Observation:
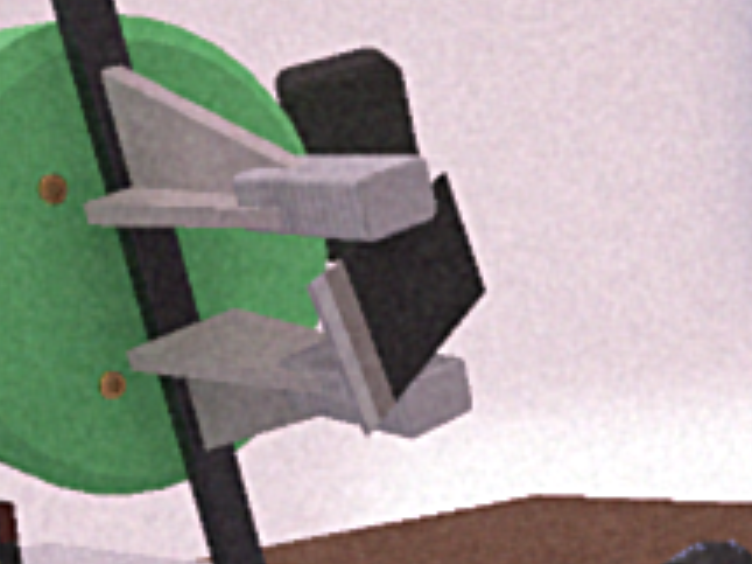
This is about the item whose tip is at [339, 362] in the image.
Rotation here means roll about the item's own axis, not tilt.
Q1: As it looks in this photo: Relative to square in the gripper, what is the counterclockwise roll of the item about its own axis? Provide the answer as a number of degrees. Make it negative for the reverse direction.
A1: 9

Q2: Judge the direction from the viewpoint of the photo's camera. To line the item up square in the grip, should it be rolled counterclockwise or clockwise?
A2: Clockwise

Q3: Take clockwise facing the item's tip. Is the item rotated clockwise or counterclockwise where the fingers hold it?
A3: Counterclockwise
